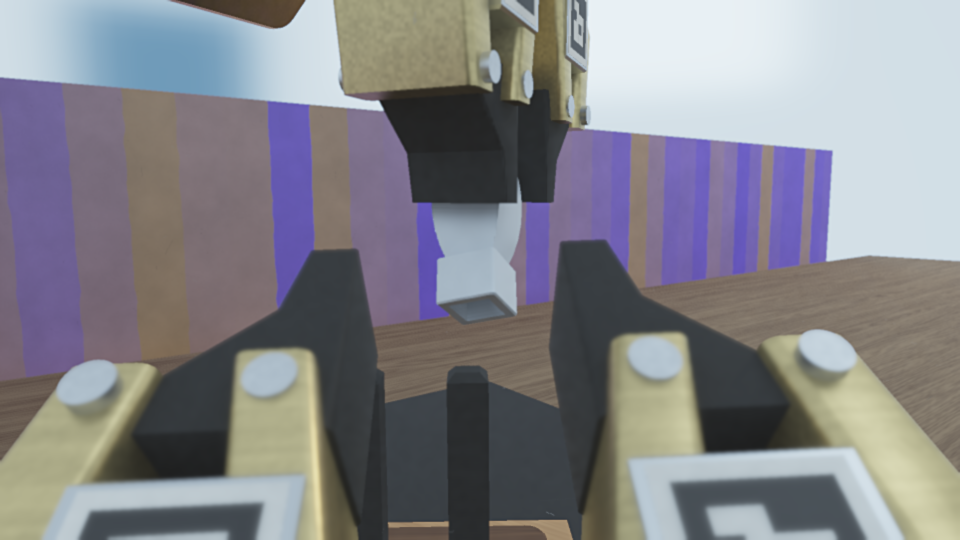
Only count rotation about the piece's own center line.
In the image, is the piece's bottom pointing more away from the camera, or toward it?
toward
